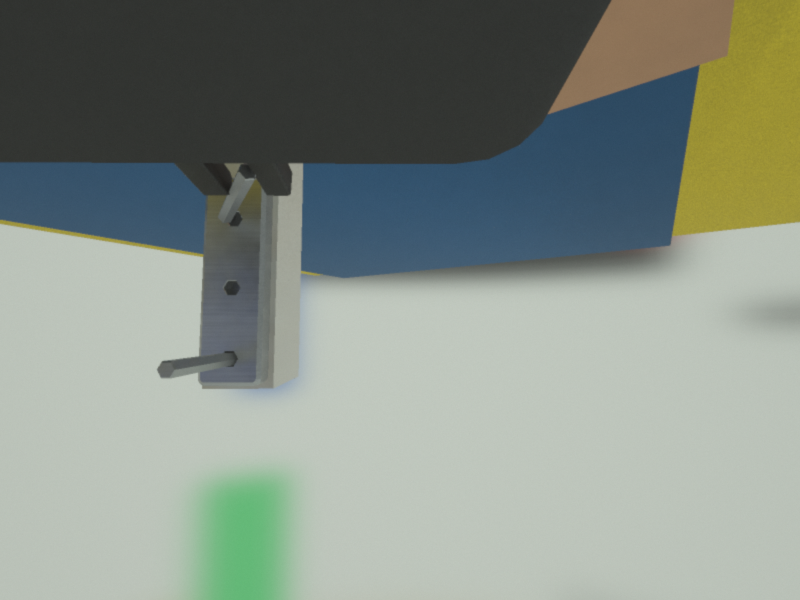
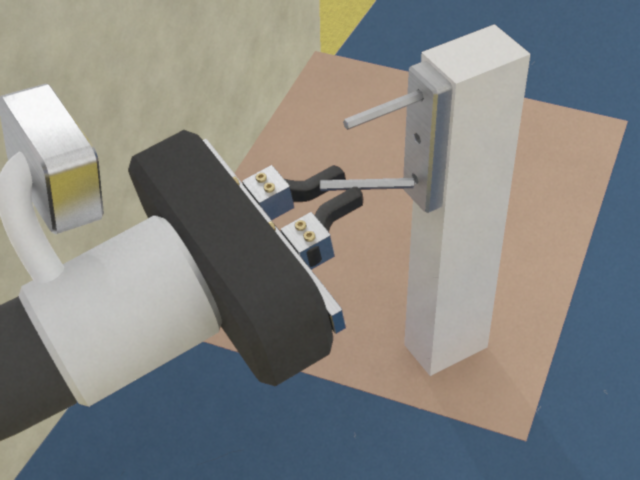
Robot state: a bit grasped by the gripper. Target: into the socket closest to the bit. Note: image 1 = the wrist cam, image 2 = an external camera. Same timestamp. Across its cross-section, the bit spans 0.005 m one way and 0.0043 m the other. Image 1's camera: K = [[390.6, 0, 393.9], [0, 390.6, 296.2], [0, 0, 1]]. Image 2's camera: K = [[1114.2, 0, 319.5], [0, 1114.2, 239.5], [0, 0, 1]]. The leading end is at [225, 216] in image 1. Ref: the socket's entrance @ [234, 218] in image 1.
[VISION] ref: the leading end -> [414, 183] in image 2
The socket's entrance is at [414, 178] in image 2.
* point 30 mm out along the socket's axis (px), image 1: [191, 187]
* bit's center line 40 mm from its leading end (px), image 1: [245, 177]
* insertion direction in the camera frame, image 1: [-0.01, 0.09, 1.00]
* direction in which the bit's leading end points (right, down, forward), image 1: [-0.50, 0.09, 0.86]
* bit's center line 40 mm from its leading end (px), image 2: [328, 185]
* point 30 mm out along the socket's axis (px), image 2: [360, 201]
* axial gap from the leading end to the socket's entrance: 0.20 cm
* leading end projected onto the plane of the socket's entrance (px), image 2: [417, 181]
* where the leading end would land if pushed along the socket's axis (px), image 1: [227, 218]
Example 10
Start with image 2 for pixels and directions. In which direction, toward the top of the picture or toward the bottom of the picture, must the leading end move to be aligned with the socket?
up
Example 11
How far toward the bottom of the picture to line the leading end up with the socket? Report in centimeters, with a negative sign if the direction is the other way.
-0.18
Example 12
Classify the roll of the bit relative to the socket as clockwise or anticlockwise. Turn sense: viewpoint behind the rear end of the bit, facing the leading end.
anticlockwise
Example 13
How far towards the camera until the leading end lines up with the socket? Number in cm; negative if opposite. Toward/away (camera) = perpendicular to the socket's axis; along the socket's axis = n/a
-0.15
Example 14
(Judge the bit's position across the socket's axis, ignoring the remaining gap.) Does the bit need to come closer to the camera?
No.
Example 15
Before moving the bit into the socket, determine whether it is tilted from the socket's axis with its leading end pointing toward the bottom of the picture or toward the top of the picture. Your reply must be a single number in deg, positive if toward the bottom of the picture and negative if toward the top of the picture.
21
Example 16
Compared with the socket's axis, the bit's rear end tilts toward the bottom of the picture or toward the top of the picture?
up
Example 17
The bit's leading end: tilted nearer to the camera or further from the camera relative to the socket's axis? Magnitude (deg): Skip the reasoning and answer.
nearer, 21 degrees
